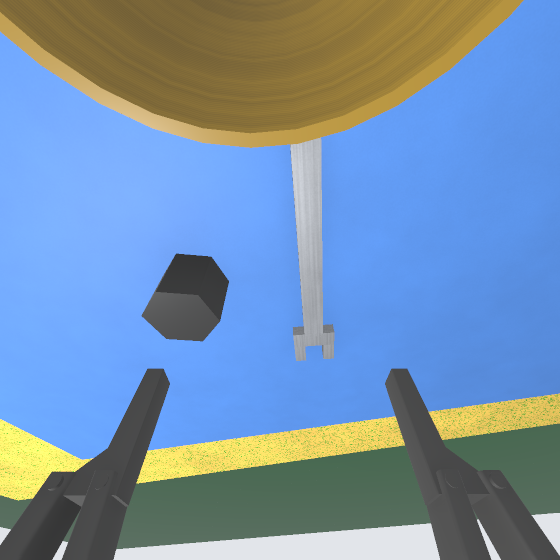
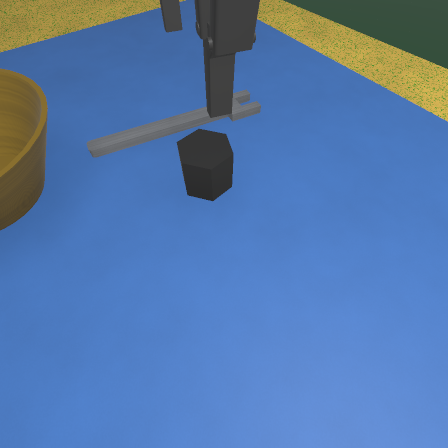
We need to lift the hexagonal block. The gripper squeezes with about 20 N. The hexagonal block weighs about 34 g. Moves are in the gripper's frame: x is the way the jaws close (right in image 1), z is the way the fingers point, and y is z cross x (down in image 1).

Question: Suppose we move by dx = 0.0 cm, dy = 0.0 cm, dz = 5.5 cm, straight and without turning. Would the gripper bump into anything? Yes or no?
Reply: Yes

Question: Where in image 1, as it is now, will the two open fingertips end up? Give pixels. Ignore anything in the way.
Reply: (194, 298) and (360, 298)

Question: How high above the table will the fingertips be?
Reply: 0.8 cm
